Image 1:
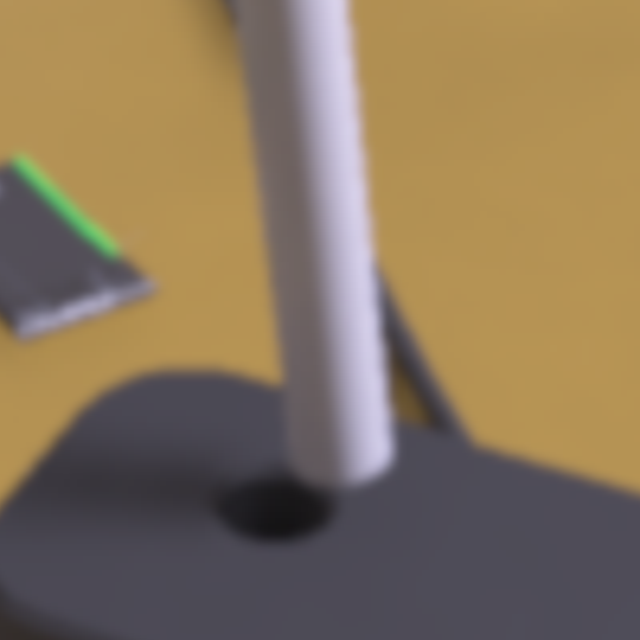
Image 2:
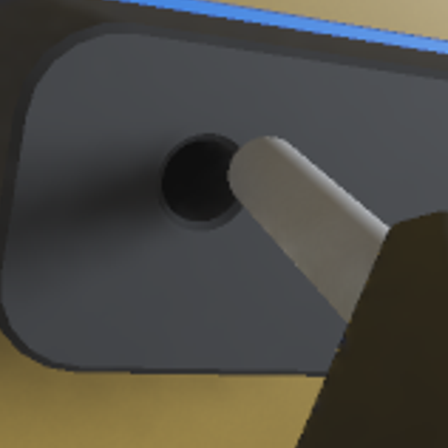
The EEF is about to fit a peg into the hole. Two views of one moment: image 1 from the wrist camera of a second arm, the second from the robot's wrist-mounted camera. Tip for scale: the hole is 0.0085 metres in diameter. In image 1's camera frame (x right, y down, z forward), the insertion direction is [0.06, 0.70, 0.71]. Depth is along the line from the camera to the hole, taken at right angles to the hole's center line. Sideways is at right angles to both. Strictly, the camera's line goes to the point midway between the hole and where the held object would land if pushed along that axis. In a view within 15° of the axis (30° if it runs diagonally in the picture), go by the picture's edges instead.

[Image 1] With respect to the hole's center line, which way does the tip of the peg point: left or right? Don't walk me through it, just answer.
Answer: right
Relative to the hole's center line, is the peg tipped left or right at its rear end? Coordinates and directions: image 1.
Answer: left
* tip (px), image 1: (340, 454)
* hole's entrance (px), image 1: (273, 502)
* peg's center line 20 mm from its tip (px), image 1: (315, 233)
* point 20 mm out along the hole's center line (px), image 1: (284, 287)
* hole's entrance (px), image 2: (205, 182)
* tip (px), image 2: (265, 173)
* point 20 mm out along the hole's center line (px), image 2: (283, 232)
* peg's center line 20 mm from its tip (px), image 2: (323, 229)
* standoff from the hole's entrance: 4.5 mm
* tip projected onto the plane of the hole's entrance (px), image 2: (248, 163)
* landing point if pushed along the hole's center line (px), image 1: (337, 501)
